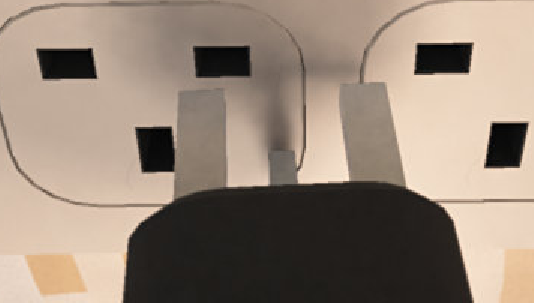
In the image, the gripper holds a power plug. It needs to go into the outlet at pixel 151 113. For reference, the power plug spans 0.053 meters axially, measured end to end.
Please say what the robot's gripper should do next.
Swing the power plug's tail end 4° left and 10° towards the camera, pivoting on its tip. Shift the power plug 19.3 mm left. Then slide it straight in.

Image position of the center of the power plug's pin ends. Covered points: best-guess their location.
x=282, y=134

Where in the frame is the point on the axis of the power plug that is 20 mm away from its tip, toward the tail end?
x=291, y=266

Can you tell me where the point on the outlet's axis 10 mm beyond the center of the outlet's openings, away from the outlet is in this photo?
x=141, y=164

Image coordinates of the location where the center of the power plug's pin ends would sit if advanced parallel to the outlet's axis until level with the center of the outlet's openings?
x=282, y=124

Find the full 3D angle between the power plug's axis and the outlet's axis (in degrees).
11°
